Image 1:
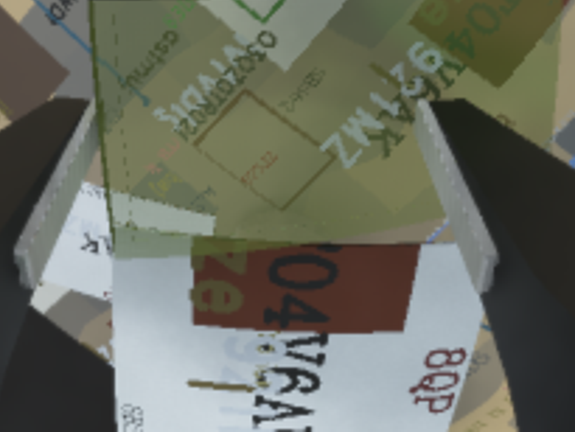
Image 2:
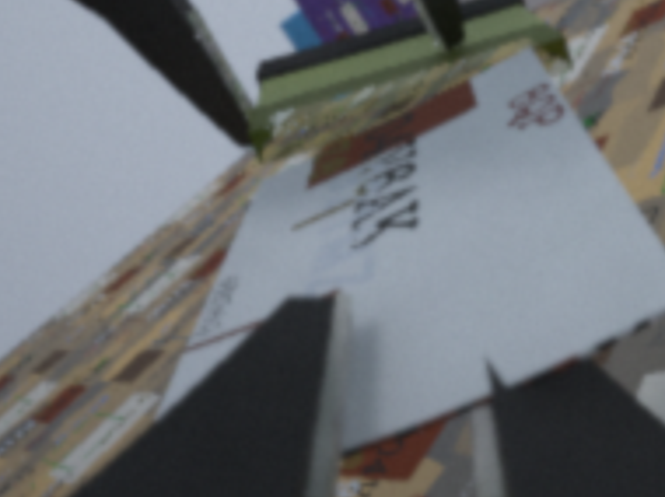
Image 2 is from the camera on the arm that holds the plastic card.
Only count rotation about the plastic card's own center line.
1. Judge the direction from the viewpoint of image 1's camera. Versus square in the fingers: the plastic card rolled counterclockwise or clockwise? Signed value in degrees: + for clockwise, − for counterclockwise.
+27

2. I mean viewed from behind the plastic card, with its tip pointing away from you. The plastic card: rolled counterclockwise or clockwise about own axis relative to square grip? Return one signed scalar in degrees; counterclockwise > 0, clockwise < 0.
+27
